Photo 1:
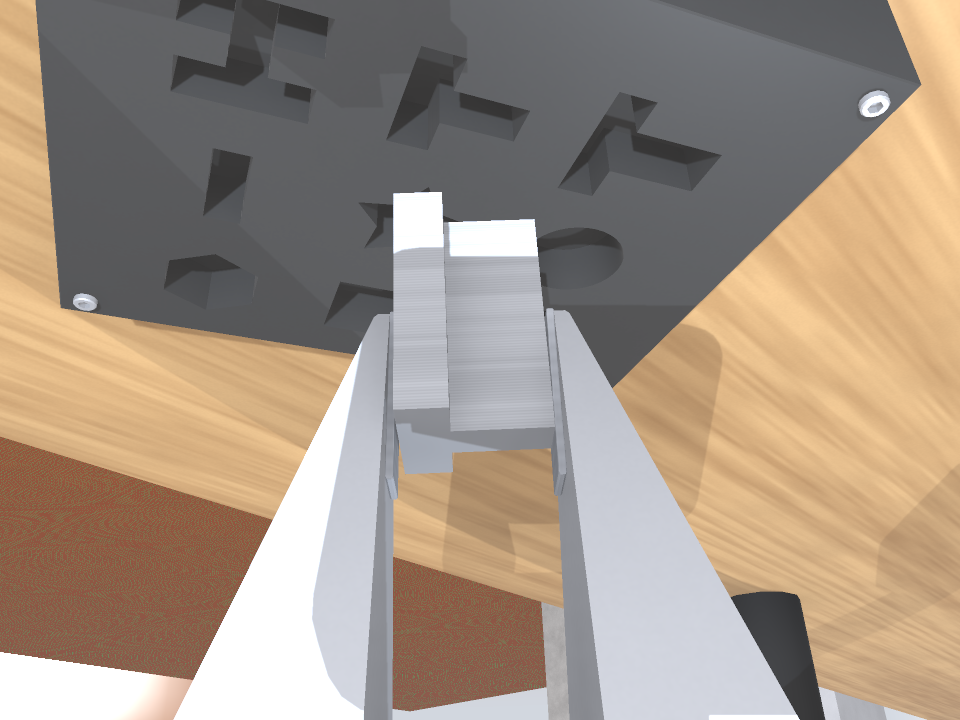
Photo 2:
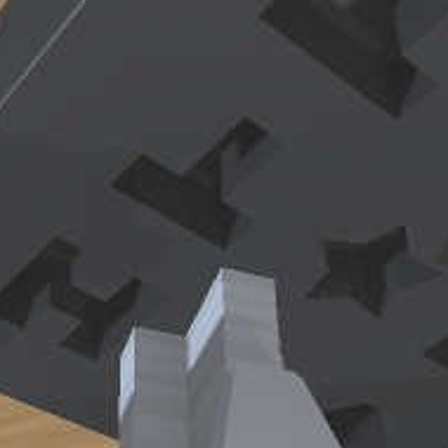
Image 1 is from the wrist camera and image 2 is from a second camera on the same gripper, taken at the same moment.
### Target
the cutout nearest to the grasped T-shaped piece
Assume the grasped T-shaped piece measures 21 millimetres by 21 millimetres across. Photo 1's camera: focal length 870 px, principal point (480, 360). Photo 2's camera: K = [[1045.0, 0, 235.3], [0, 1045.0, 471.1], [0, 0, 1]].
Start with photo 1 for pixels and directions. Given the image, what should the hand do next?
Turn the grasped T-shaped piece 20° clockwise, as seen from its rear end. Then slide it straight in.
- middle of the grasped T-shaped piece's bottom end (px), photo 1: (466, 235)
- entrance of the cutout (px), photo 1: (463, 111)
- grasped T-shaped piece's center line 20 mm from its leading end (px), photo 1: (471, 345)
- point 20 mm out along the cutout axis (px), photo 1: (465, 200)
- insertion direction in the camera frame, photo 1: [-0.03, -0.86, 0.51]
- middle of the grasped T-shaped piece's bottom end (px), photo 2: (219, 325)
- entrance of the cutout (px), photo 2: (215, 177)
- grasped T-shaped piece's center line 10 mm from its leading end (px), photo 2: (221, 387)
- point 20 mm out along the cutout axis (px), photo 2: (217, 284)
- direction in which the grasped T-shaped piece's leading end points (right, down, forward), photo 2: [-0.04, -0.85, 0.52]
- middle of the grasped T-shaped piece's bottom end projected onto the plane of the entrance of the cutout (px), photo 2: (215, 177)
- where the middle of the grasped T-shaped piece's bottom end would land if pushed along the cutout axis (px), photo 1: (463, 111)
